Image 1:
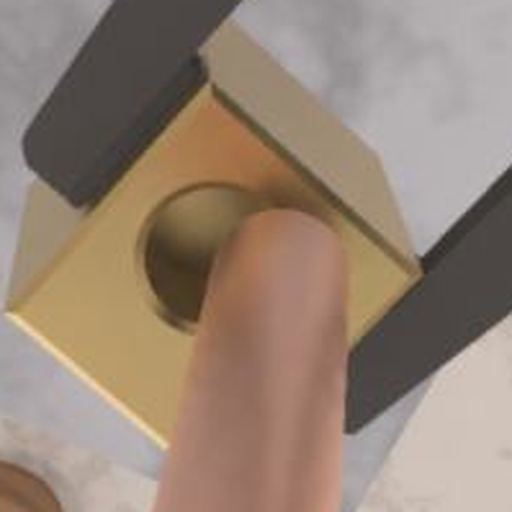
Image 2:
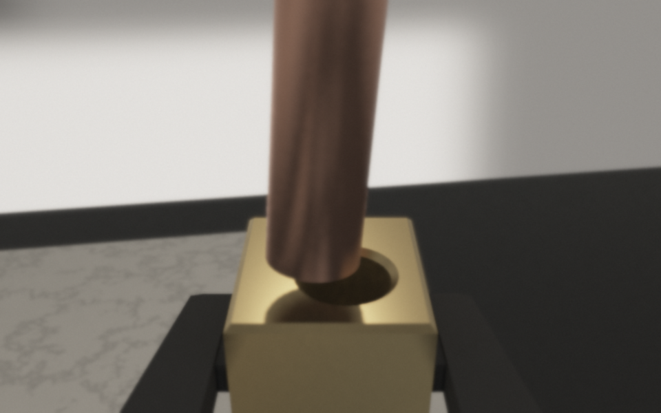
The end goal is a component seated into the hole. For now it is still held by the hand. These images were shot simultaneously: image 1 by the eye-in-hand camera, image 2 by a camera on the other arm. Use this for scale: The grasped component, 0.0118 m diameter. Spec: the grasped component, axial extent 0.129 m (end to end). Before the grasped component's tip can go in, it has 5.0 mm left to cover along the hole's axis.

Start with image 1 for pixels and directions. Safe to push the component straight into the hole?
Not yet. Tilt the component's tail end 5.0 degrees right, pivoting on its tip. Move the component 6 mm left and 1 mm toward the camera. Then slide it straight in.
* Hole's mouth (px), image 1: (213, 260)
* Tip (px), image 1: (281, 277)
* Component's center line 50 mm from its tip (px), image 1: (251, 482)
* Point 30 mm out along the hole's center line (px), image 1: (223, 369)
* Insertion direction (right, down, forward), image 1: [0.01, -0.43, 0.90]
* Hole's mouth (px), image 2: (345, 273)
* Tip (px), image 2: (312, 256)
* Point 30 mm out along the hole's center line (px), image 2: (349, 49)
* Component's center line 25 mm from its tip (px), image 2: (327, 55)
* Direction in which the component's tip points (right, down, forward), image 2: [-0.07, 0.90, 0.43]
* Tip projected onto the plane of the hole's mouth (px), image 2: (313, 289)
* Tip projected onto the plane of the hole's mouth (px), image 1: (278, 261)
